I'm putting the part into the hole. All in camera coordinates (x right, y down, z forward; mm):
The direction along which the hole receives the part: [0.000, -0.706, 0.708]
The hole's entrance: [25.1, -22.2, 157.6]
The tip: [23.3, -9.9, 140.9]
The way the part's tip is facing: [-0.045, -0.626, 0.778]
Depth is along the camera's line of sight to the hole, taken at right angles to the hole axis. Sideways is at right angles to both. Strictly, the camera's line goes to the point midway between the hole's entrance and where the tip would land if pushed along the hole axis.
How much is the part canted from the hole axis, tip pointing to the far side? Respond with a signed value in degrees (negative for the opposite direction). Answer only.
+5
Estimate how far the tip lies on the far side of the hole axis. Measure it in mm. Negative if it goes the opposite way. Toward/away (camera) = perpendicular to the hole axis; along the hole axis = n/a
-4
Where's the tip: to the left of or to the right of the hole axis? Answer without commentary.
Left
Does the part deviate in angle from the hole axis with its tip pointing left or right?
Left
